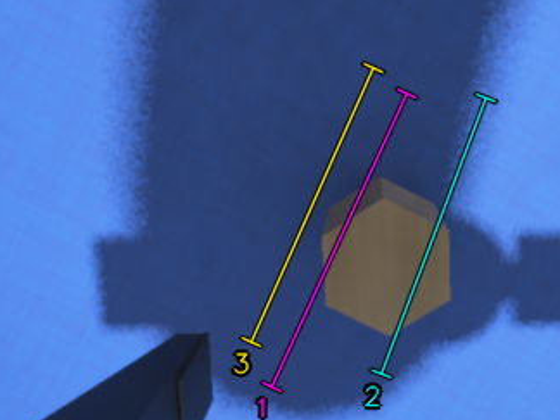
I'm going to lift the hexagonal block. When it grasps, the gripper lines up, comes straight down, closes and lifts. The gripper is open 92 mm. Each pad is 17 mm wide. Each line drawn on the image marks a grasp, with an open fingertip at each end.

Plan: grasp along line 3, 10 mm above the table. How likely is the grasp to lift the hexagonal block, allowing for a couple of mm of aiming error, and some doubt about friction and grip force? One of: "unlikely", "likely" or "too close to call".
unlikely
